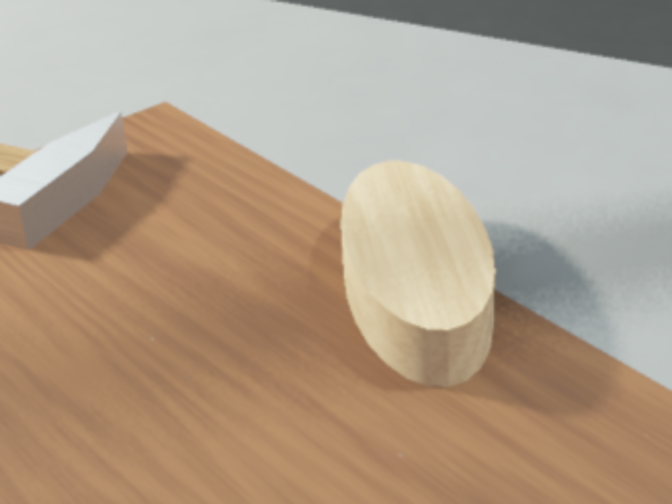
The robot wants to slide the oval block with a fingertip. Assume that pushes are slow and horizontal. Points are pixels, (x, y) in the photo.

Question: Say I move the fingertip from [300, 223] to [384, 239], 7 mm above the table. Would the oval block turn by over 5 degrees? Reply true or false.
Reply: true
